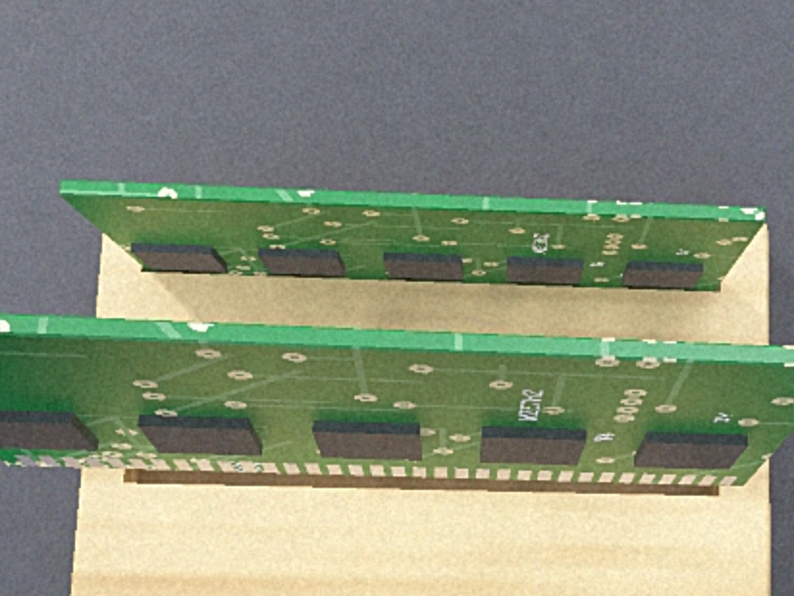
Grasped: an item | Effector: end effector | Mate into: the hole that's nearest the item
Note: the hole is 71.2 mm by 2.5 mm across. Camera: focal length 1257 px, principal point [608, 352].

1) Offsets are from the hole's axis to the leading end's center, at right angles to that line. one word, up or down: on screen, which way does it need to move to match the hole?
up

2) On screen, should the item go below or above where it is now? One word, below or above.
above

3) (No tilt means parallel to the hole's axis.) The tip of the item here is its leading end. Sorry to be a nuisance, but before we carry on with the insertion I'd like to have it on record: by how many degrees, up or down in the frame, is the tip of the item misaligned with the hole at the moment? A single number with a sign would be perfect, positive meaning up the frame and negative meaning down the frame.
-10°

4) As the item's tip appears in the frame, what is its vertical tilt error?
Tip tilted down

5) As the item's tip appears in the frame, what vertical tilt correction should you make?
Tip tilted up

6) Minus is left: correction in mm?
2.0 mm

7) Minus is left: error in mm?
-2.0 mm

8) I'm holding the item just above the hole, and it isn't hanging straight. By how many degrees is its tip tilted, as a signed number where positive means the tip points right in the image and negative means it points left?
-2°

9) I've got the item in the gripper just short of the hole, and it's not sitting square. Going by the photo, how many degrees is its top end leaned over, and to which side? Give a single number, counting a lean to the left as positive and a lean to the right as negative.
-2°

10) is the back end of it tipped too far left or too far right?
right
